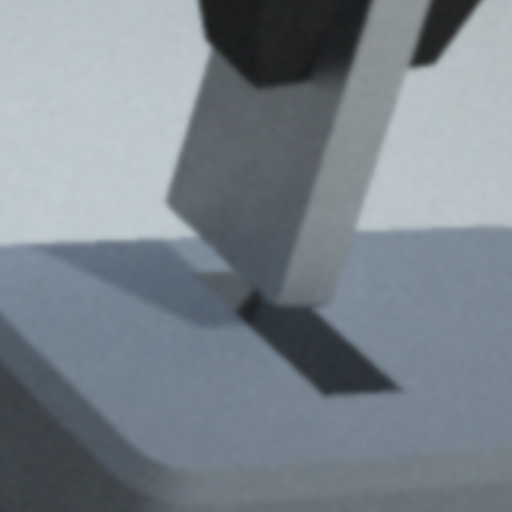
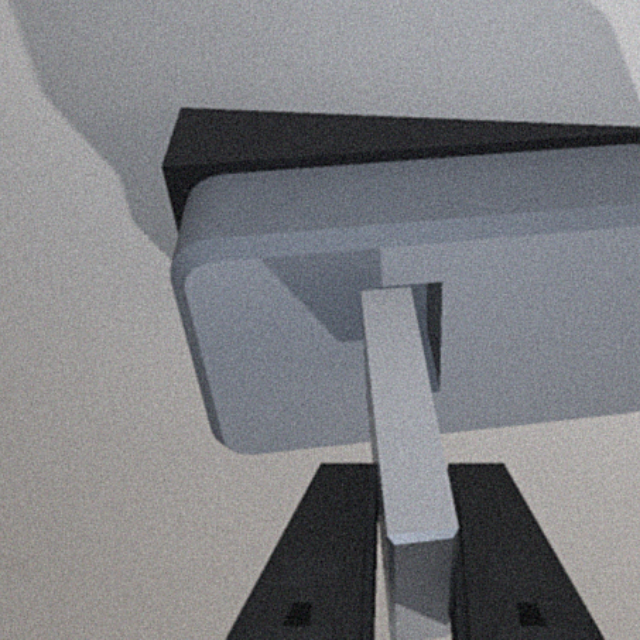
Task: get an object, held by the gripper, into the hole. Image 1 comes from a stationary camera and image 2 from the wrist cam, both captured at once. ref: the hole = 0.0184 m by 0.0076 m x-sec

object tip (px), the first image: (245, 257)
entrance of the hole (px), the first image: (296, 331)
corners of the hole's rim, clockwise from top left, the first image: (191, 273), (270, 269), (404, 391), (324, 396)
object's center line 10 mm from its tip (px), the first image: (281, 141)
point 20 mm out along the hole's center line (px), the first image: (371, 97)
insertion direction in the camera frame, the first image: [-0.24, 0.88, 0.42]
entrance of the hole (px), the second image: (409, 343)
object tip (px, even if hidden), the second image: (386, 341)
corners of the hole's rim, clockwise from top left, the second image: (375, 287), (442, 281), (440, 391), (380, 398)
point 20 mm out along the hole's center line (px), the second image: (436, 492)
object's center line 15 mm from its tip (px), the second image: (402, 456)
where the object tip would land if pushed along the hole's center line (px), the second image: (383, 317)
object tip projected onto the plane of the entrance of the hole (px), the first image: (231, 302)
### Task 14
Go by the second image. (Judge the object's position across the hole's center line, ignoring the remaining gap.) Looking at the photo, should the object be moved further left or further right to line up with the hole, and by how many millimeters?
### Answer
Further right, 2.6 mm
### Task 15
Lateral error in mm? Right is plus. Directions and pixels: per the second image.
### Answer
-2.6 mm
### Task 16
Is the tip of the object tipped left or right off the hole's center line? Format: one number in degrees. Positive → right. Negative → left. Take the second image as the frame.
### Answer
0
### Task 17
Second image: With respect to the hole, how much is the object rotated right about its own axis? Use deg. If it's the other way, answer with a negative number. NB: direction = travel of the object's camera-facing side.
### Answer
1
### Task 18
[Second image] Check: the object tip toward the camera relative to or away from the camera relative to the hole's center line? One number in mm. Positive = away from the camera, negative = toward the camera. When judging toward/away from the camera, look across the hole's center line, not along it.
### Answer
-4.9
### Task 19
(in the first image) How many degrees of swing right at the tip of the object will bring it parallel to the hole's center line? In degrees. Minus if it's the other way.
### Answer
0
